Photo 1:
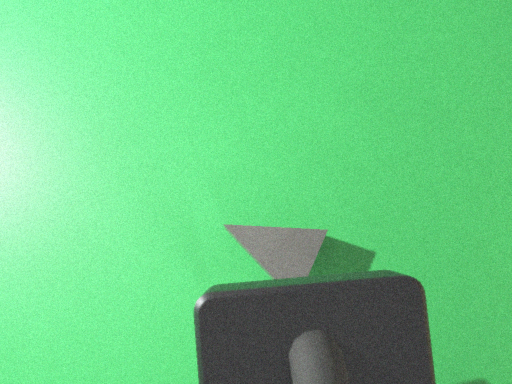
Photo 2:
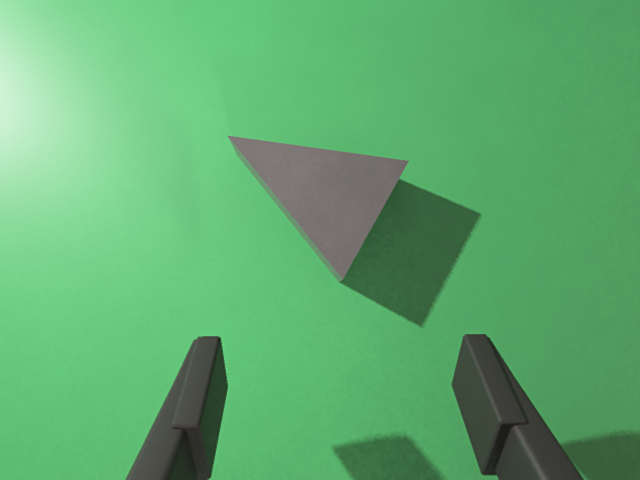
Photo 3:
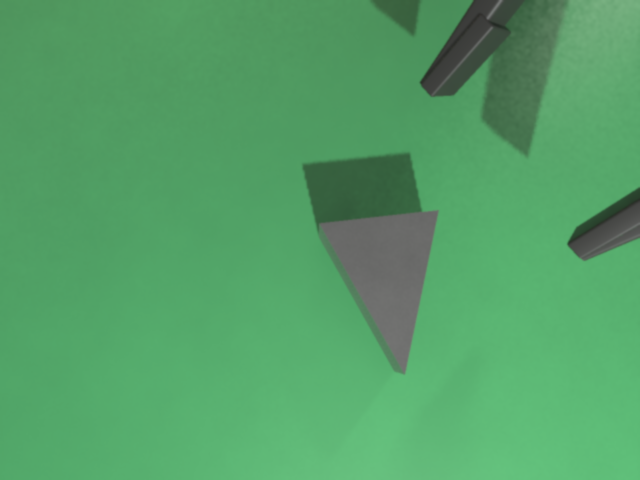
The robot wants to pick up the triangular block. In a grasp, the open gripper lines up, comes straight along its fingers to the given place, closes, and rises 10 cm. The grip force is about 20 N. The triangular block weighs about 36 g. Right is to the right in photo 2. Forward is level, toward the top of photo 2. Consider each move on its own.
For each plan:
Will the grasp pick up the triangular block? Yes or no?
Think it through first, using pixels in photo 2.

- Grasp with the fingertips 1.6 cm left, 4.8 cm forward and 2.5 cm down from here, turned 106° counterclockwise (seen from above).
Open fingertips: (271, 138) and (322, 320)
Their height above the table: 1.4 cm
Way in: clear.
The fingers overlap it by 2.1 cm from their tips.
Width at the pads: 5.7 cm
Once gripped, the pads press on it about 5° from head-on.
Weight: about 36 g
Center of mass: (325, 197)
The pads can hold that.
Answer: Yes

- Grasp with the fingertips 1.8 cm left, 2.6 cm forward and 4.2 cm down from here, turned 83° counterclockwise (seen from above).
Open fingertips: (280, 375) and (302, 198)
Their height above the table: -0.3 cm
Way in: a finger hits the triangular block at (399, 177).
Answer: No

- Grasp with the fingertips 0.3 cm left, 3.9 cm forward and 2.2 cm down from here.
Open fingertips: (230, 250) and (424, 249)
Their height above the table: 1.7 cm
Way in: clear.
The fingers overlap it by 1.2 cm from their tips.
They meet a corner or a slope.
That's too steep for friction to hold.
Answer: No

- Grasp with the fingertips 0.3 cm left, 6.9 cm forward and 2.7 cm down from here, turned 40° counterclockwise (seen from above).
Open fingertips: (254, 235) and (396, 120)
Their height above the table: 1.2 cm
Way in: clear.
The fingers overlap it by 2.3 cm from their tips.
Width at the pads: 4.7 cm
Once gripped, the pads press on it head-on.
Weight: about 36 g
Center of mass: (325, 197)
The pads can hold that.
Answer: Yes

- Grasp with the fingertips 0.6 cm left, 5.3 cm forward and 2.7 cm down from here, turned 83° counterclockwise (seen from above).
Open fingertips: (309, 309) and (331, 126)
Their height above the table: 1.2 cm
Way in: clear.
The fingers overlap it by 2.4 cm from their tips.
Width at the pads: 4.7 cm
Once gripped, the pads press on it head-on.
Weight: about 36 g
Center of mass: (325, 197)
The pads can hold that.
Answer: Yes
